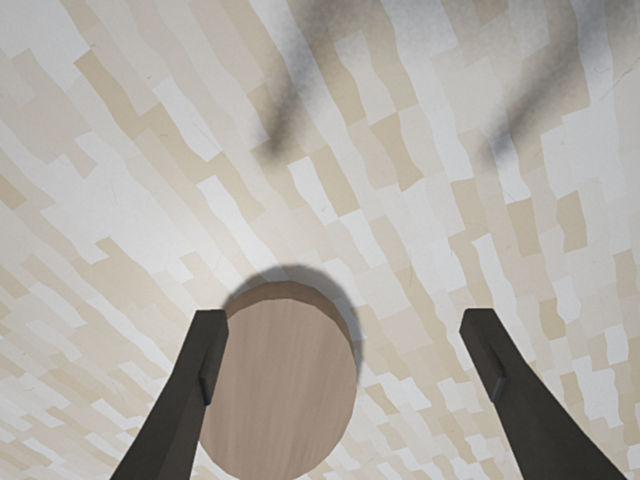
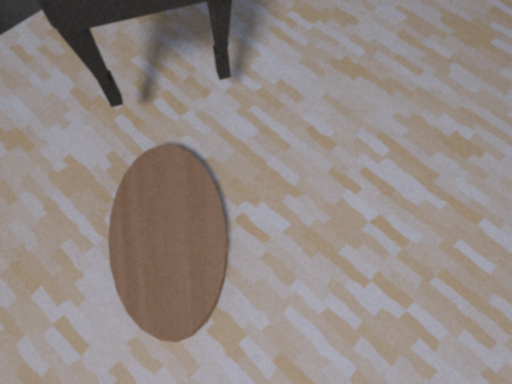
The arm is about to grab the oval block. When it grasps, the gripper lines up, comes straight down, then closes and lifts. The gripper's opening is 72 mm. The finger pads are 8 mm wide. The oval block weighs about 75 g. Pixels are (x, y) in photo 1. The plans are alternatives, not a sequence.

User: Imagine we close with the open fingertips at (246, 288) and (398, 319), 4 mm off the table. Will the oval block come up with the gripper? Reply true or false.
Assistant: false

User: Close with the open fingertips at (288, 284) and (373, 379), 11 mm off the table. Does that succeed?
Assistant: No.

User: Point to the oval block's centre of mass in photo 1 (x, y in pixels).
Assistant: (273, 398)
